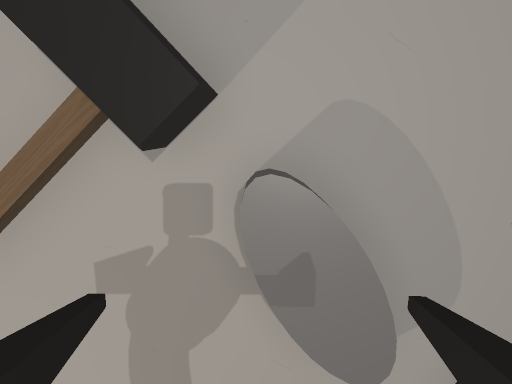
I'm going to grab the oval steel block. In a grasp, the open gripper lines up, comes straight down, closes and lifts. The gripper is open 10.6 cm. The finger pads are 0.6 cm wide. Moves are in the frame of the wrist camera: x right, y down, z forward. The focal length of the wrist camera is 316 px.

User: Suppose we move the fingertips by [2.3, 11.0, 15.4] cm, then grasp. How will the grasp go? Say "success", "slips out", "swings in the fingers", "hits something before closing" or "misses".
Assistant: hits something before closing

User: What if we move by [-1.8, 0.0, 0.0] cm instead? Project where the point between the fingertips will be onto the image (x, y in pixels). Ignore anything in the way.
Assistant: [205, 300]

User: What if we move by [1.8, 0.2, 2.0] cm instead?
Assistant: [300, 289]

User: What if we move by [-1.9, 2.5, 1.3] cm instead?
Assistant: [207, 354]

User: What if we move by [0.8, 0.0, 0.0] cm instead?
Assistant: [280, 300]

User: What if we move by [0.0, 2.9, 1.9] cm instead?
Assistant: [256, 355]

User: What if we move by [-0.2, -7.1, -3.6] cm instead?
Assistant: [250, 54]

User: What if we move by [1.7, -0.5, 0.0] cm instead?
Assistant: [305, 285]

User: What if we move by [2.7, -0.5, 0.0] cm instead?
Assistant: [334, 286]
